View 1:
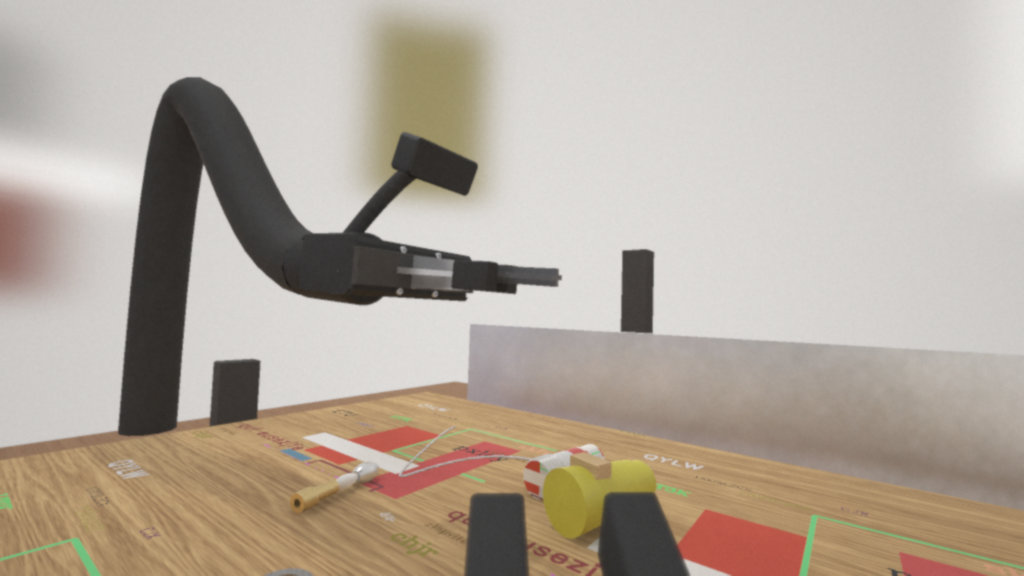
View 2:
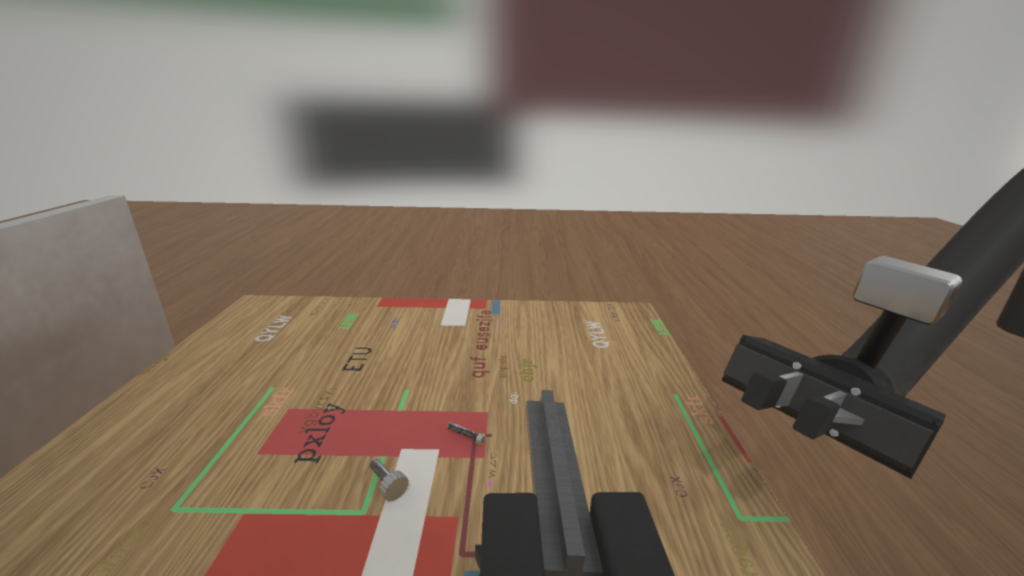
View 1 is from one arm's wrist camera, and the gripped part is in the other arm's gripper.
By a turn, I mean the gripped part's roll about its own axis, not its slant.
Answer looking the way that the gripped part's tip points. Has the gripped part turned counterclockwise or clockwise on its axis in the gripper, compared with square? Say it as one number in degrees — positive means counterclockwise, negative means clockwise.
-4
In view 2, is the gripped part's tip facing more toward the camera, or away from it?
away
